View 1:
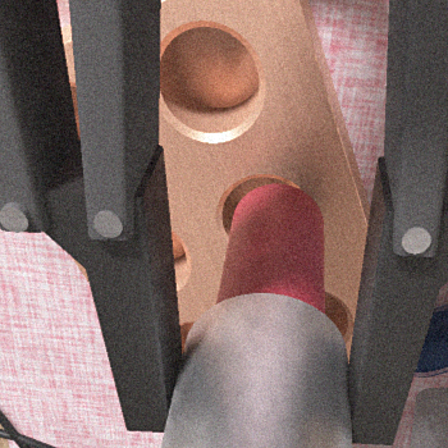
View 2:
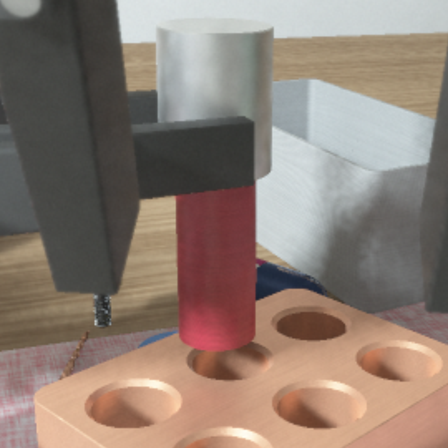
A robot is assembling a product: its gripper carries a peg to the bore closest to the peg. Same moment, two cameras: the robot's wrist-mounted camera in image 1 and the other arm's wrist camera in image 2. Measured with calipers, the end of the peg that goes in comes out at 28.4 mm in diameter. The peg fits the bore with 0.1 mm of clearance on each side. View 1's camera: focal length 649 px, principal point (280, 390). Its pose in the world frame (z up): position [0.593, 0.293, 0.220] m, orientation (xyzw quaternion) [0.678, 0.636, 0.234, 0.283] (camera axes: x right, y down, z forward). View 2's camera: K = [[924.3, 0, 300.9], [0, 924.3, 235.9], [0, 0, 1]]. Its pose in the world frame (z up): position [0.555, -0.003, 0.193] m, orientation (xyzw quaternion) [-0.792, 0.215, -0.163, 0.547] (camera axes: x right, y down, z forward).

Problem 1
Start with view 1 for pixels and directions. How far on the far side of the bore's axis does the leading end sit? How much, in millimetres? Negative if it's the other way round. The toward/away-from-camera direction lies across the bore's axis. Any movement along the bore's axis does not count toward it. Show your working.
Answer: View 1: leading end at (278, 227), bore at (265, 221)
View 2: leading end at (217, 333), bore at (230, 359)
Let g be the gap along the axis, d the offset away from view 1's camera, and s the offset to the right in view 1
s ≈ 4.2 mm
In view 1 it looks 1.1 mm out along the axis: 0.48 g + 0.88 d - 0.02 s = 1.1
In view 2 it looks 9.5 mm out along the axis: 0.88 g + 0.13 d + 0.45 s = 9.5
Solving: g = 9.2 mm, d = -3.7 mm
Answer: -3.7
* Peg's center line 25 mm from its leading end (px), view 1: (274, 271)
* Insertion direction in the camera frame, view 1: [0.04, -0.68, 0.73]
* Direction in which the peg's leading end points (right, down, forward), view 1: [0.04, -0.68, 0.73]
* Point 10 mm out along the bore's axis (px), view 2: (230, 334)
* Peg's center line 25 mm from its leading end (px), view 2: (216, 271)
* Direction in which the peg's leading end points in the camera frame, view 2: [-0.02, 0.94, 0.35]
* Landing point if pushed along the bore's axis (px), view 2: (217, 355)
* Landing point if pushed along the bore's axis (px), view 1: (279, 212)
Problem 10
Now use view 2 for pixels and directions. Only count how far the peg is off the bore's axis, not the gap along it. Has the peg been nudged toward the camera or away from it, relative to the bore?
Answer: Away from it
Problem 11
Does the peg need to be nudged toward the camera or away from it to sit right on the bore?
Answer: Toward it
